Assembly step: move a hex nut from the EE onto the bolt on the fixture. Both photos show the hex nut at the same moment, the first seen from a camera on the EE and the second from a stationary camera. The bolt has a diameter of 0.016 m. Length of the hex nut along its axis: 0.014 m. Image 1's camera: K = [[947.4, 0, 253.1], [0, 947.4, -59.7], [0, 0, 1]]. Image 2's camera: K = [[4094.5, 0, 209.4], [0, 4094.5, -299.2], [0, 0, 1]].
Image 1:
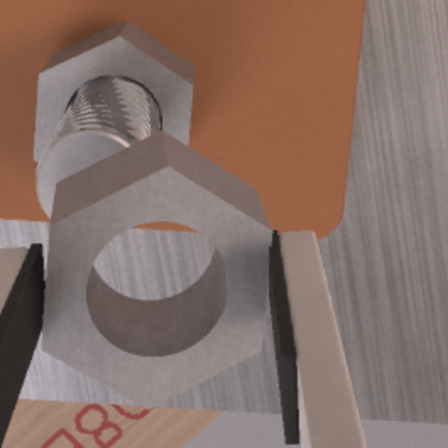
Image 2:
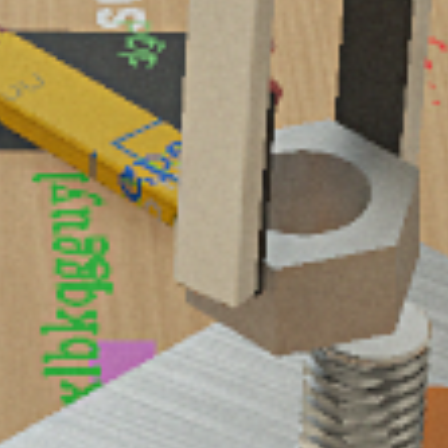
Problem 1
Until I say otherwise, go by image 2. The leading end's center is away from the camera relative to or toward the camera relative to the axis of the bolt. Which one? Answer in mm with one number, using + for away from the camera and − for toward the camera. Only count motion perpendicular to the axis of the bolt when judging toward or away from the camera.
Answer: -5.1

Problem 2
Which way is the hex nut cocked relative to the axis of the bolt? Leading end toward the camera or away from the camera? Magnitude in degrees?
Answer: 5° away

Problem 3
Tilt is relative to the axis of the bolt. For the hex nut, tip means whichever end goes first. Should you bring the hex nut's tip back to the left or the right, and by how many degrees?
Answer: The left, 3°

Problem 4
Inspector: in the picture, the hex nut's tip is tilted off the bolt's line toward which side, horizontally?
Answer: Right

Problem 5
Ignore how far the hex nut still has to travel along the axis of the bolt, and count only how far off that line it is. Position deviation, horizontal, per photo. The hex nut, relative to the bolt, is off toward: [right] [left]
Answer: Left

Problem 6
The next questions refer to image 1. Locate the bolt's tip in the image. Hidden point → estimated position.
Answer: (91,185)

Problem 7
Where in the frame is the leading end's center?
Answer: (153,239)

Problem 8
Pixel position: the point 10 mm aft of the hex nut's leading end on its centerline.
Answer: (156,275)

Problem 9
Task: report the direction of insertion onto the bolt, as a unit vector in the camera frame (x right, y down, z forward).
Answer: [-0.04, -0.12, 0.99]

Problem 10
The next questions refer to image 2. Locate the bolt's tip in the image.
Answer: (370,323)

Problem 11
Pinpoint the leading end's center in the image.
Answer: (303,281)

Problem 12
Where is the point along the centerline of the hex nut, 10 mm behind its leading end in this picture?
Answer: (303,215)

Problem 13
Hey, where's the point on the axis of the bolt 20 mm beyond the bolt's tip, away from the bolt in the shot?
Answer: (381,185)

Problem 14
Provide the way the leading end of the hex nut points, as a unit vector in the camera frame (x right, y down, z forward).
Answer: [0.01, 0.86, 0.52]

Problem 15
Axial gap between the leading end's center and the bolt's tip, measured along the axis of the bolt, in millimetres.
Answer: 8.8 mm

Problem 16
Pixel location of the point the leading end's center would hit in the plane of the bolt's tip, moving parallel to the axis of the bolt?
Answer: (299,341)

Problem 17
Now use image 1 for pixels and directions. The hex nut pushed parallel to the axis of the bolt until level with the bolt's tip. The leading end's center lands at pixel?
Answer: (157,212)

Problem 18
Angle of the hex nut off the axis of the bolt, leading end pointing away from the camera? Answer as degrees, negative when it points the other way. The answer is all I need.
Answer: 2

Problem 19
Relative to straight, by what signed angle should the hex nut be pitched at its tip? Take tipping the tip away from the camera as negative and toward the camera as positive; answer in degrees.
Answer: +2°

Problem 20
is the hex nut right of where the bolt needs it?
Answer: yes

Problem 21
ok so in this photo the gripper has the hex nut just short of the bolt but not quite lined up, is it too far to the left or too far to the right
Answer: too far to the right
